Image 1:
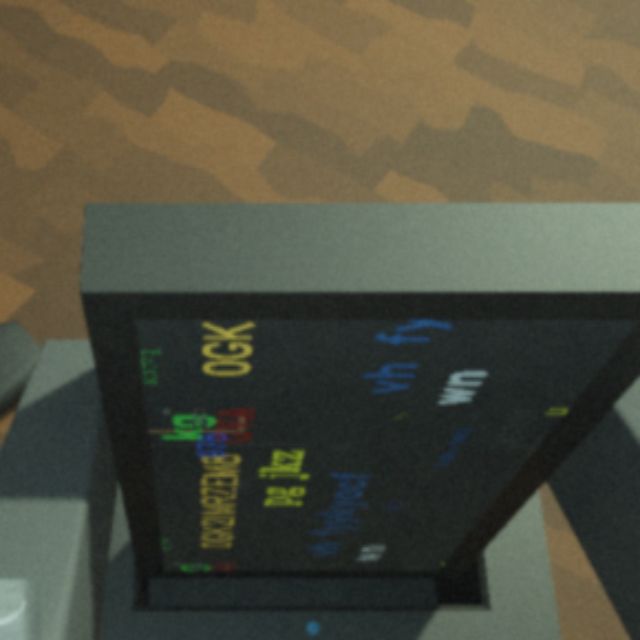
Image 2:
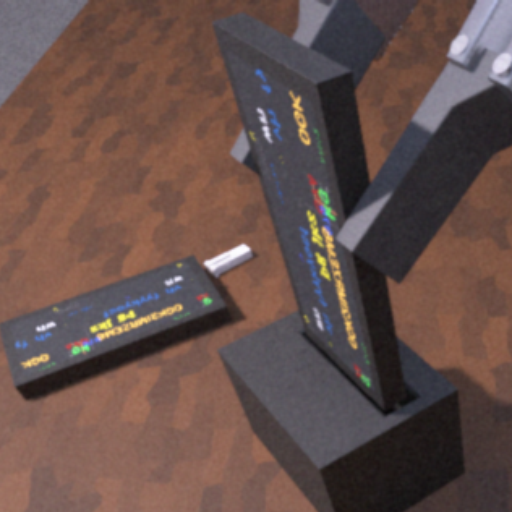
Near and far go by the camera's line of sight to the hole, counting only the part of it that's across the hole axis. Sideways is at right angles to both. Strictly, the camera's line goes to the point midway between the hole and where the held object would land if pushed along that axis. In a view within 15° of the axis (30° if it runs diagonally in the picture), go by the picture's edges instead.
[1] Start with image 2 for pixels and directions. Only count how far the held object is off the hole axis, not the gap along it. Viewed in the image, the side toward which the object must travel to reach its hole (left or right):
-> Right

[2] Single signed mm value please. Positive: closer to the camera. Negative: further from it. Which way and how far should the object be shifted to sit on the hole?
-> -3

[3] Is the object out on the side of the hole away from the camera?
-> No
